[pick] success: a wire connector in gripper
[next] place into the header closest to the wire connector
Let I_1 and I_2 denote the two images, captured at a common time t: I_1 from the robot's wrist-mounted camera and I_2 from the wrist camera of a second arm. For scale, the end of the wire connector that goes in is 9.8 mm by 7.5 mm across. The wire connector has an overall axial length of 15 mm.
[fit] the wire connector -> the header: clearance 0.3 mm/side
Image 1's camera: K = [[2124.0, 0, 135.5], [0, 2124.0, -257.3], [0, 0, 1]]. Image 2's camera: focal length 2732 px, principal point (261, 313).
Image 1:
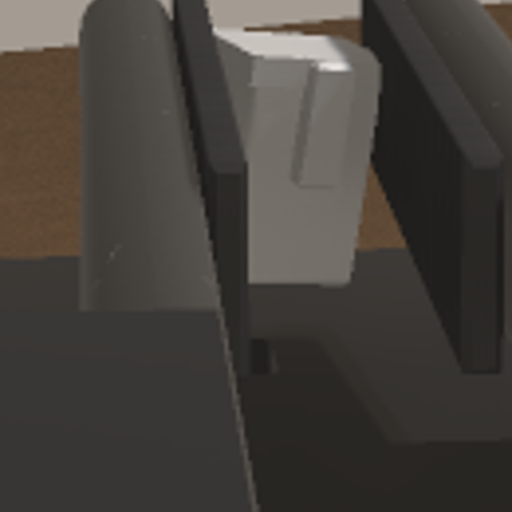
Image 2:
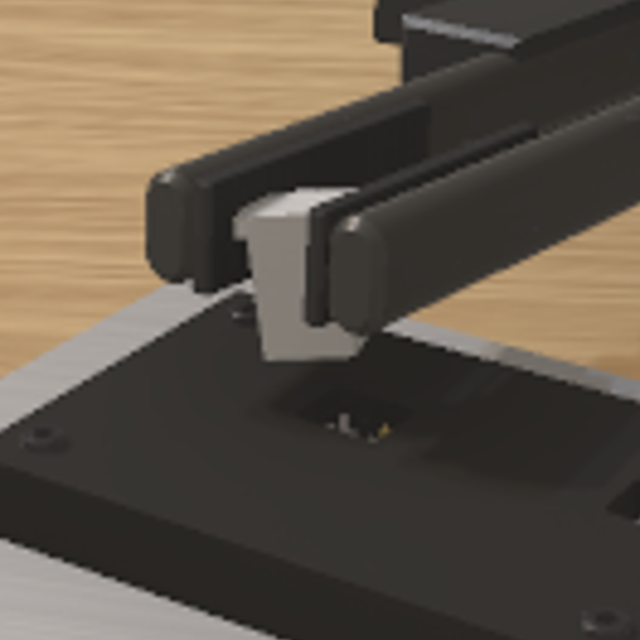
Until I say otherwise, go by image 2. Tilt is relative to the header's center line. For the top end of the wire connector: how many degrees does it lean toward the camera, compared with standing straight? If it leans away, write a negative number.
-7°
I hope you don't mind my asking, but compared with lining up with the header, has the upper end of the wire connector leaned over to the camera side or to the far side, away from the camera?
Far side
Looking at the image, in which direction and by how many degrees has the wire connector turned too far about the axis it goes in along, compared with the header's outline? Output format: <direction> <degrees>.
counterclockwise 23
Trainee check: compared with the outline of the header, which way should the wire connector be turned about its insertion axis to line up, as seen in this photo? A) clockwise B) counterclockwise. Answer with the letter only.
A
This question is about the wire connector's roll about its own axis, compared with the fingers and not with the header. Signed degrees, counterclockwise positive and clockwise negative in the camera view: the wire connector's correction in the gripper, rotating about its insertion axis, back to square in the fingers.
-23°
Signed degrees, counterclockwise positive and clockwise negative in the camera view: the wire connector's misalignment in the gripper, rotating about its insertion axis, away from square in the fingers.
23°
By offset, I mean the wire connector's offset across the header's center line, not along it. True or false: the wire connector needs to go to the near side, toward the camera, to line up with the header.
True
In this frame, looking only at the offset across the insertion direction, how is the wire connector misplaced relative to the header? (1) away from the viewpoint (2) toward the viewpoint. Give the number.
1
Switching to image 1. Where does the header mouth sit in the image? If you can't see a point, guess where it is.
(199, 357)
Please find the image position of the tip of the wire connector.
(264, 267)
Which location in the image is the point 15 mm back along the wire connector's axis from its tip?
(299, 51)
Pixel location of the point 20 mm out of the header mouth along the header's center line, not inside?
(194, 65)
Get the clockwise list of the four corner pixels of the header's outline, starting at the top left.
(122, 342), (269, 338), (279, 373), (125, 377)
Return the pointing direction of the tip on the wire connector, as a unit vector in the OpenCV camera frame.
[-0.15, 0.99, 0.05]
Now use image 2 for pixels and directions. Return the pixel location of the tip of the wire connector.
(317, 347)
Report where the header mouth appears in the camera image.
(355, 412)
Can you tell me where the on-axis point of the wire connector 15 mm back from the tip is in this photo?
(297, 207)
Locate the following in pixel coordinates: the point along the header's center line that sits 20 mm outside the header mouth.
(353, 233)
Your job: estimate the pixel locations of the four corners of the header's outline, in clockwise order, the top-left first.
(290, 415), (335, 385), (419, 410), (375, 441)
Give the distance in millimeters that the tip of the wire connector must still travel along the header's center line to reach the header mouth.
6.1 mm
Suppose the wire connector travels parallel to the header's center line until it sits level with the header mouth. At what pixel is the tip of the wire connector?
(318, 401)
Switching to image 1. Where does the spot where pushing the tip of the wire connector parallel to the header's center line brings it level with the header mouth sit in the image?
(266, 356)
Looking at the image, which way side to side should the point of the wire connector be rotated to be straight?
Right
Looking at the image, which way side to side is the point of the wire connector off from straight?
Left
